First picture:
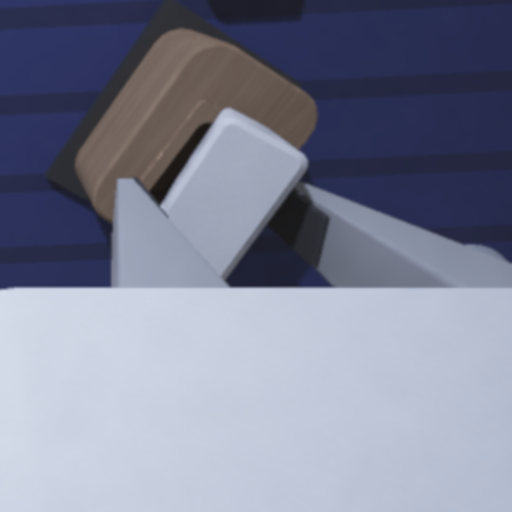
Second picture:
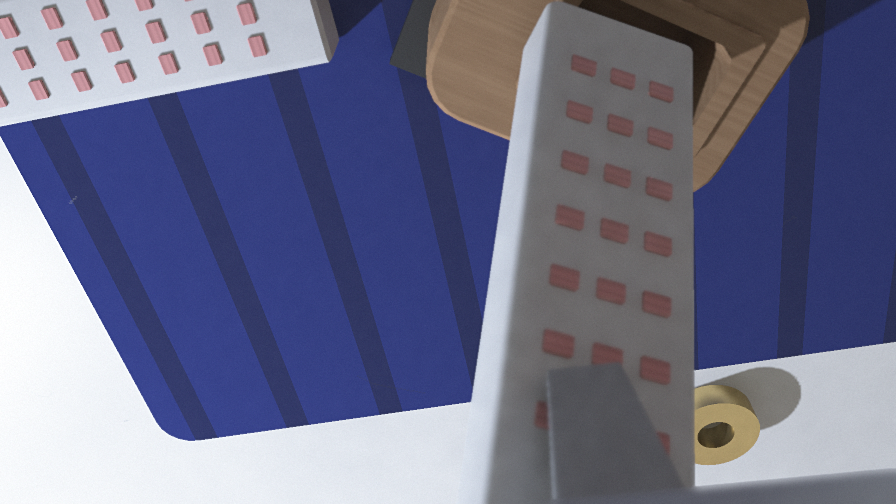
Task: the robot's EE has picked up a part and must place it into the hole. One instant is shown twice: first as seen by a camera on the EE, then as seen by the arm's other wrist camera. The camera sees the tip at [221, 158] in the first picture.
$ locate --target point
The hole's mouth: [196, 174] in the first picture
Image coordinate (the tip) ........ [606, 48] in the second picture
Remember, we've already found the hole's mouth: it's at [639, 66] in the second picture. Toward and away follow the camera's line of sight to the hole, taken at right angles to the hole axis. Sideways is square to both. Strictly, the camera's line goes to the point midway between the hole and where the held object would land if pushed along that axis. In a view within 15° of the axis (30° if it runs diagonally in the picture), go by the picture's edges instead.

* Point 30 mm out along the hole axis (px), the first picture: [231, 207]
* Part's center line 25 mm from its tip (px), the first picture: [221, 165]
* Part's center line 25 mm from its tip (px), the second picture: [599, 137]
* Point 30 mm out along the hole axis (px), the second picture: [671, 119]
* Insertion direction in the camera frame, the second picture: [0.00, -0.54, 0.84]
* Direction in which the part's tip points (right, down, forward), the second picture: [0.15, -0.85, 0.51]
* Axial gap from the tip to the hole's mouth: 0.4 cm
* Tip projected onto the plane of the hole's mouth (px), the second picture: [603, 43]
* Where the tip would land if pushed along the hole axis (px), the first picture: [217, 154]
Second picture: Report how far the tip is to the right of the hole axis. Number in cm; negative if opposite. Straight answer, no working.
-0.4
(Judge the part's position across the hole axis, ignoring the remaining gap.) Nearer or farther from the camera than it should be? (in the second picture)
nearer
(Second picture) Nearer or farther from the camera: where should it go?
farther
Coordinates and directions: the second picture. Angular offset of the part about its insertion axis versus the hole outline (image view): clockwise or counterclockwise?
counterclockwise
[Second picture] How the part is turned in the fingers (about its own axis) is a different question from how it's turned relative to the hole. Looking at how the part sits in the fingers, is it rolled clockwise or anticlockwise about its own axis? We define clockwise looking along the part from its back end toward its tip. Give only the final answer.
Clockwise
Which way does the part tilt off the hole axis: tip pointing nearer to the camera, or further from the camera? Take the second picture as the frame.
Nearer
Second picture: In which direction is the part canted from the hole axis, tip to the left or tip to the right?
Right
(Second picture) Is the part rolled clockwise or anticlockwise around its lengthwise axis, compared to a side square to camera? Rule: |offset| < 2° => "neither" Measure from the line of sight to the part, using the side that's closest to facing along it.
Clockwise
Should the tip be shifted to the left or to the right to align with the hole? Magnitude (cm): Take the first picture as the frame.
0.7 cm left
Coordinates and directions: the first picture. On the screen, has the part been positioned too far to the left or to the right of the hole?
It has been positioned too far to the right.
